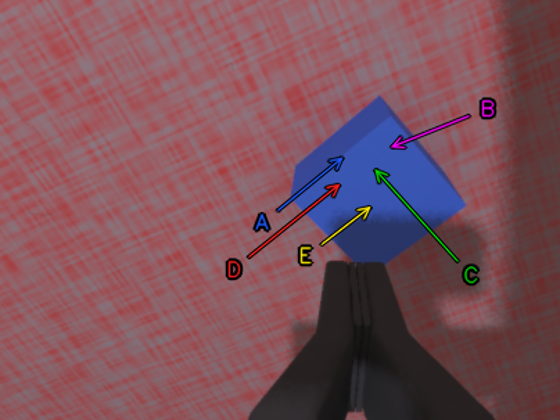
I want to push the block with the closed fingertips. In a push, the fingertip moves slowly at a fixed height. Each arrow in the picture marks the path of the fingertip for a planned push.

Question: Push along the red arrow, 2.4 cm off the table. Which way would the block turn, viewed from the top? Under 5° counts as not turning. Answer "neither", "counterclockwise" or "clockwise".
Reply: clockwise
